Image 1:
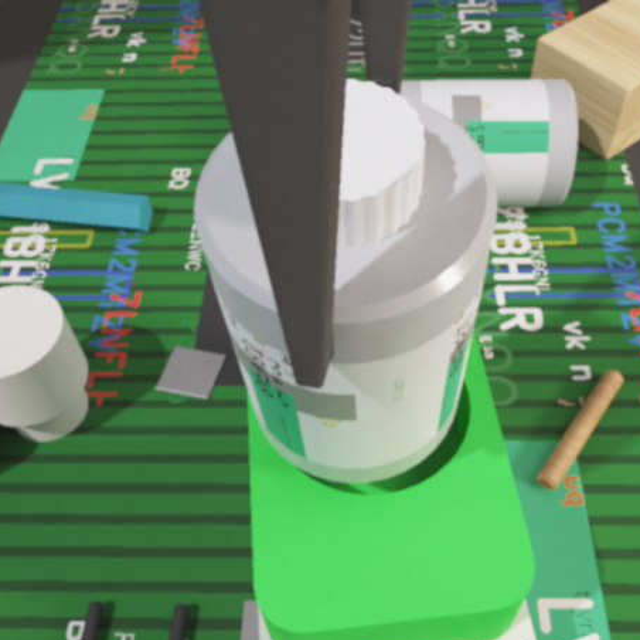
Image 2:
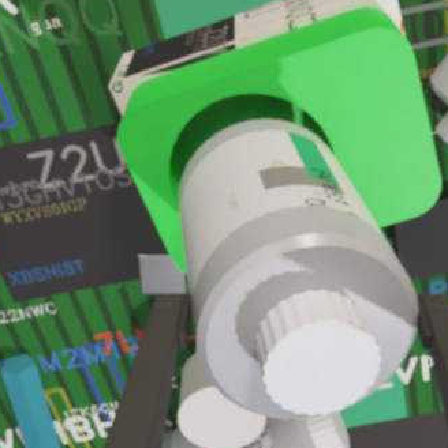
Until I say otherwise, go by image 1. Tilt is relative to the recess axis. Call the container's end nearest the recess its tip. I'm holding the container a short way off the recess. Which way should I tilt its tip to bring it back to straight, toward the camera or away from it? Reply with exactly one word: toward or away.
toward
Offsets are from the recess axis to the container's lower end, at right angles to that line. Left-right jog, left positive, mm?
-3.8 mm
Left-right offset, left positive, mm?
3.8 mm
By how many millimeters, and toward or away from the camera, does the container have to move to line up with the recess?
1.7 mm away from the camera.
